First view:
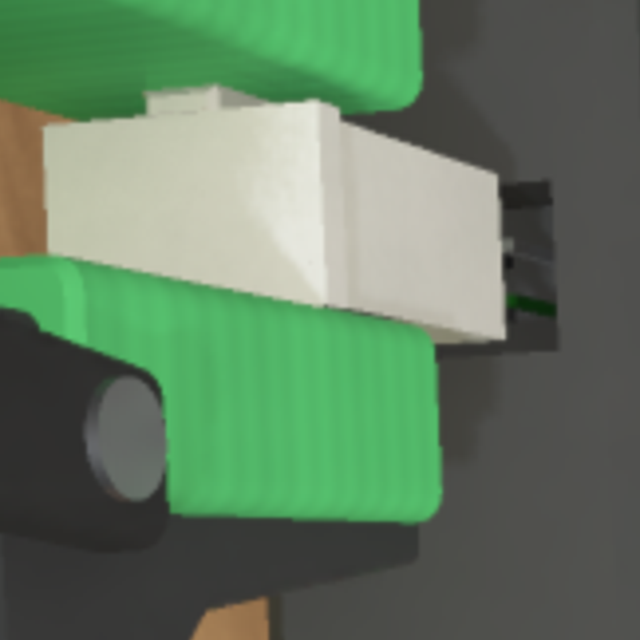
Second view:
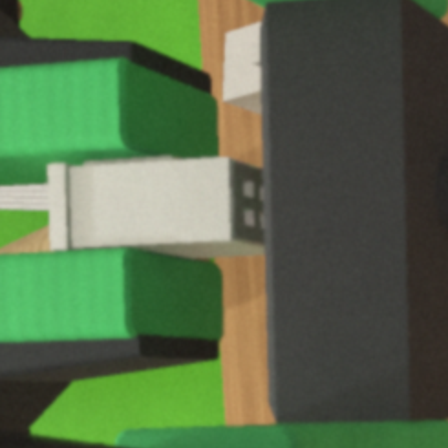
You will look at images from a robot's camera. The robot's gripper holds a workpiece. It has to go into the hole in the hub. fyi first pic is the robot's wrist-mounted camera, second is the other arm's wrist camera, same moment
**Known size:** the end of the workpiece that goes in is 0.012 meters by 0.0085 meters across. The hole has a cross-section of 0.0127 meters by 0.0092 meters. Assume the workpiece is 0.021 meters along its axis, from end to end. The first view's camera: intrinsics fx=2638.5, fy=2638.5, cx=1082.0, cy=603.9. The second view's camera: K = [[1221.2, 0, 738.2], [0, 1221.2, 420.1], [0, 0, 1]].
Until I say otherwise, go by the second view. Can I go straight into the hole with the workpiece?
Yes. It's lined up and straight, so slide it straight in.
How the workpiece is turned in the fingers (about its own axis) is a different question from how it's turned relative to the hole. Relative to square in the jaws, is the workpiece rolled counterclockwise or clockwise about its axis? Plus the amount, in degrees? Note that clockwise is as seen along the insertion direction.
0 degrees
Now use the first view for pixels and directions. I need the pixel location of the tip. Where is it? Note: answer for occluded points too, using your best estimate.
(396, 266)
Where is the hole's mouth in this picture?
(445, 273)
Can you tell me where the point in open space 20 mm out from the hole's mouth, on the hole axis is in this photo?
(257, 225)
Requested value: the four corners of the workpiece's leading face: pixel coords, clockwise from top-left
(287, 193), (500, 175), (507, 339), (295, 354)
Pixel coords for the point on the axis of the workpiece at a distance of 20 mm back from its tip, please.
(191, 216)
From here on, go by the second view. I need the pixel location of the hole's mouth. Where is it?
(310, 202)
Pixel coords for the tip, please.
(264, 207)
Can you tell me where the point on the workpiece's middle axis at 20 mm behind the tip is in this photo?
(99, 216)
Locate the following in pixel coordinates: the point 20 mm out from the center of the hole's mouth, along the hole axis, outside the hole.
(142, 211)
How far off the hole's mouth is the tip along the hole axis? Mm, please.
5.4 mm
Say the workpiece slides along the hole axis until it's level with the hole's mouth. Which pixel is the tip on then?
(311, 204)
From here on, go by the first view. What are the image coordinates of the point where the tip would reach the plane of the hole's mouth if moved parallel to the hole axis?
(442, 277)
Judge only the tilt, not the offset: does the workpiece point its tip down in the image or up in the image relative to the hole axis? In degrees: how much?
0 degrees
